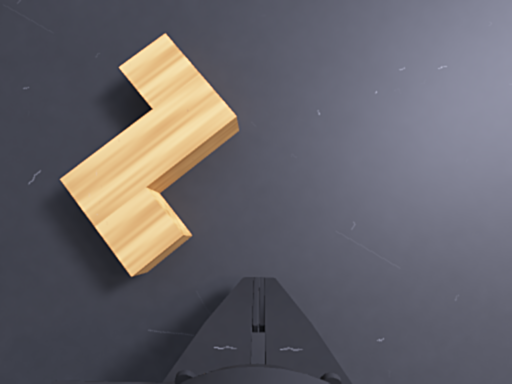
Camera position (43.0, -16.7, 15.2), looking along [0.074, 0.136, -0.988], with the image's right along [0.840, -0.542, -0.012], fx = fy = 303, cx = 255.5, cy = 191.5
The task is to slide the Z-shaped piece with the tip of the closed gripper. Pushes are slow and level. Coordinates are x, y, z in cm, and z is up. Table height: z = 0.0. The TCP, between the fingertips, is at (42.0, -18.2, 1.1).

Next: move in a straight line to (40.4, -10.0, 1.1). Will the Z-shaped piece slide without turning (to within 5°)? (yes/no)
no

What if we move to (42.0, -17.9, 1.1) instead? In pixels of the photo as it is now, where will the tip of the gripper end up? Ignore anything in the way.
(255, 274)
